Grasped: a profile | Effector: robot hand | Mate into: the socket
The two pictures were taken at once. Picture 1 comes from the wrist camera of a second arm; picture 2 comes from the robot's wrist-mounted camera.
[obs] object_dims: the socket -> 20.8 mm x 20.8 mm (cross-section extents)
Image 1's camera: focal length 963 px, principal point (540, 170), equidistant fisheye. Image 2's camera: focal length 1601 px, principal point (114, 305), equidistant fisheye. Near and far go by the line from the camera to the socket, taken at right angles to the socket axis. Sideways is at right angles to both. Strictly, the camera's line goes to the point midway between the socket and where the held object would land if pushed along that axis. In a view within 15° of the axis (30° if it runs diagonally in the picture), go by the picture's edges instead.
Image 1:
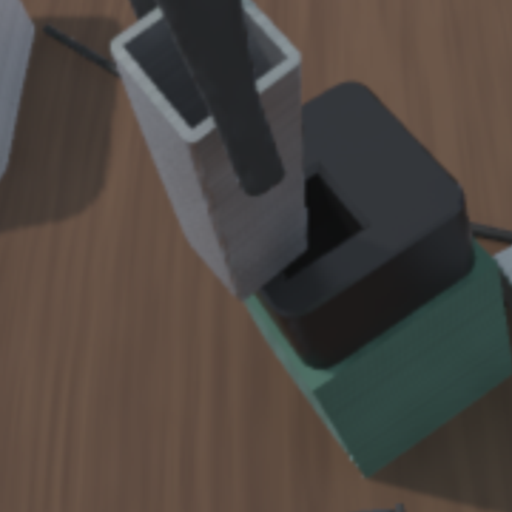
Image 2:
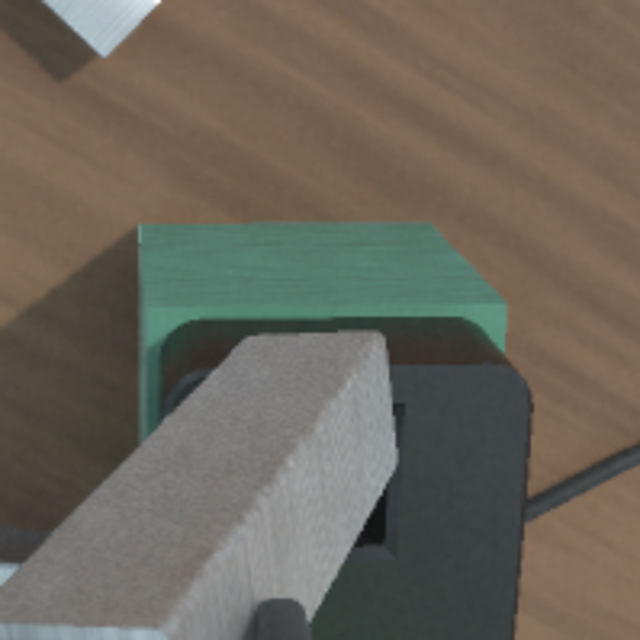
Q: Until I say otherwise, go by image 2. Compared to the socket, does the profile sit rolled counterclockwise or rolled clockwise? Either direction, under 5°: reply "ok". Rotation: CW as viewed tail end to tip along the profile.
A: counterclockwise
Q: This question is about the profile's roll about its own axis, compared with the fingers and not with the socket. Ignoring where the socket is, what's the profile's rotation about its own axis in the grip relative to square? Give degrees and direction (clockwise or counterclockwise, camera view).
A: 8° counterclockwise
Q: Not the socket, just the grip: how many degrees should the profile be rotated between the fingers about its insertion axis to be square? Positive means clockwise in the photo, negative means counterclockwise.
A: 8°
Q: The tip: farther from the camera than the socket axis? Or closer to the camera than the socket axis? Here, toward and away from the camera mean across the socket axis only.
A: closer
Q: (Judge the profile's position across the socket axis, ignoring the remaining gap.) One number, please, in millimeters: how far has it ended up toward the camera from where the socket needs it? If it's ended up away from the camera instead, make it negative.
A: +13.0 mm
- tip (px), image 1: (246, 241)
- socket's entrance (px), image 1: (300, 219)
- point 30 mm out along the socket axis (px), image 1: (266, 136)
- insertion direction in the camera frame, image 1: [0.04, 0.60, 0.80]
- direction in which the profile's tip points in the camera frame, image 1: [-0.21, 0.36, 0.91]
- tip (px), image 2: (319, 403)
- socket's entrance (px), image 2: (317, 484)
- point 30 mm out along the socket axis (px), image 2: (346, 570)
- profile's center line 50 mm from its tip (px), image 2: (208, 553)
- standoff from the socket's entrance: 4.7 mm
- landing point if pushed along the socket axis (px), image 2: (315, 393)
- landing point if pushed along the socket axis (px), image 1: (252, 253)
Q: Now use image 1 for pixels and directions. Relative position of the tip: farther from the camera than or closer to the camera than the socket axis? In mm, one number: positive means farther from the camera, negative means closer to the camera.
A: -2.8
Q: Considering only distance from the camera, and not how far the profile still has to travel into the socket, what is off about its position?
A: It is too close to the camera
